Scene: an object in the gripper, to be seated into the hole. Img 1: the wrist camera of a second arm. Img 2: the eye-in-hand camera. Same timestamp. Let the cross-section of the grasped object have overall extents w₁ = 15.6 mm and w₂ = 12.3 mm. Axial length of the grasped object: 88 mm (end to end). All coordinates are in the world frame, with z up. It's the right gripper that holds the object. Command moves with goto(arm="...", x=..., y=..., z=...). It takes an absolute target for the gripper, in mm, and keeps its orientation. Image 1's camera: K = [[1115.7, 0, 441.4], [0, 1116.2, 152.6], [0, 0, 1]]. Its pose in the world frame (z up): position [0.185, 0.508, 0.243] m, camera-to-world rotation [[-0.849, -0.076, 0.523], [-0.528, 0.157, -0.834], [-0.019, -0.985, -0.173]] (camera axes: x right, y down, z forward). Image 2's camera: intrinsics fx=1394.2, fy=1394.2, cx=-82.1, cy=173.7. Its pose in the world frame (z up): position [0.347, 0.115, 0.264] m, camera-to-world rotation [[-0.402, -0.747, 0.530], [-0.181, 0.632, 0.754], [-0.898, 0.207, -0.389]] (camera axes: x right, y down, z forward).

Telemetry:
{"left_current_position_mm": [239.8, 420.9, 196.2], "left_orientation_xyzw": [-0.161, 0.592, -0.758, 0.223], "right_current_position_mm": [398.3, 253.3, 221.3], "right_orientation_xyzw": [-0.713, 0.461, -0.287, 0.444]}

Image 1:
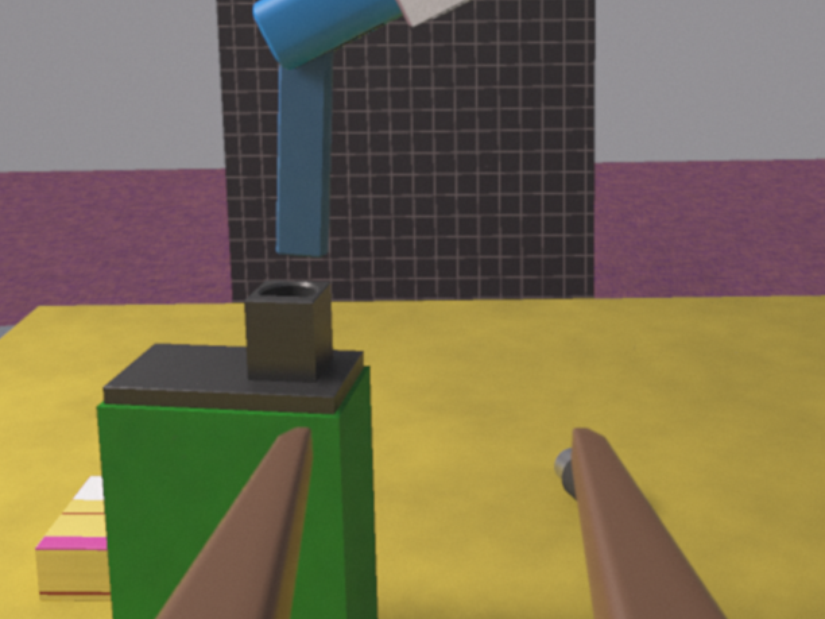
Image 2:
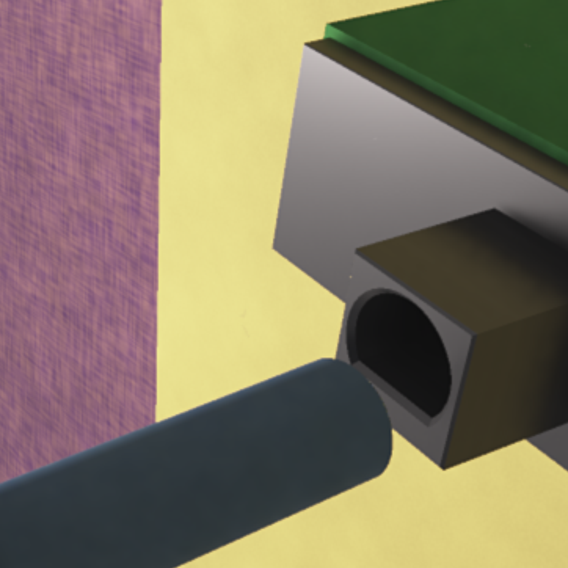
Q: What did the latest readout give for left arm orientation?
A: [-0.161, 0.592, -0.758, 0.223]
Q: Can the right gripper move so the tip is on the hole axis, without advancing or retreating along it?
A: goto(arm="right", x=403.8, y=254.2, z=221.3)
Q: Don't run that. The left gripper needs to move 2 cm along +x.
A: goto(arm="left", x=259.8, y=420.9, z=196.2)
